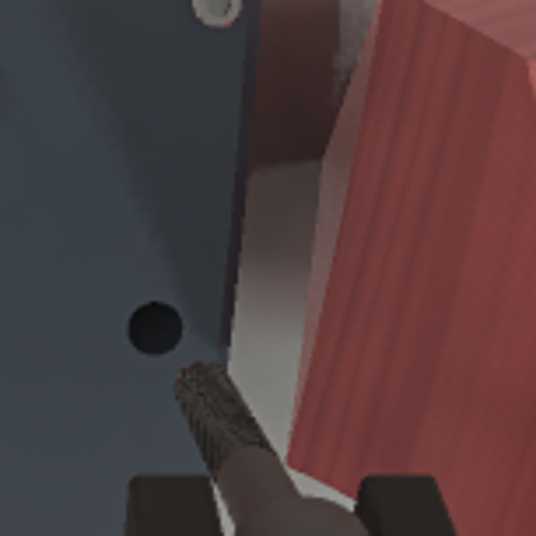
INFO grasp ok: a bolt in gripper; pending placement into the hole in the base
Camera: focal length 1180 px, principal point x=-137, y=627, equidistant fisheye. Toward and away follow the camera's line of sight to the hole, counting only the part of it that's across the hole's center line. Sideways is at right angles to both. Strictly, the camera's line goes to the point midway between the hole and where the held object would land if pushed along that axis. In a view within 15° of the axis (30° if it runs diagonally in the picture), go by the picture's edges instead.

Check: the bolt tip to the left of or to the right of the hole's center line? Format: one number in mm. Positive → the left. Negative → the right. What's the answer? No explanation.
-1.8
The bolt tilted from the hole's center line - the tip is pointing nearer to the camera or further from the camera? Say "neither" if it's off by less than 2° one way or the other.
neither
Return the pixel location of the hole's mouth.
x=155, y=329
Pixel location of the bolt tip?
x=202, y=387
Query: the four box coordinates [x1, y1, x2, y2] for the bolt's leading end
[173, 359, 230, 414]
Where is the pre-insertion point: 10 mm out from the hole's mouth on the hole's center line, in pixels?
x=168, y=357
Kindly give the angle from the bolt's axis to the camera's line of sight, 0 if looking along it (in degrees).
22°
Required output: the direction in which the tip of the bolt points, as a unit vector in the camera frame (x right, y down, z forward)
[0.08, -0.51, 0.86]
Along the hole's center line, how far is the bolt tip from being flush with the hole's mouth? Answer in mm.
19.7 mm
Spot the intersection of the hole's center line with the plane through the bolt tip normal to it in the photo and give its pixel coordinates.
x=183, y=388
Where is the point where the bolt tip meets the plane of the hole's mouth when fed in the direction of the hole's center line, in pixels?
x=171, y=327
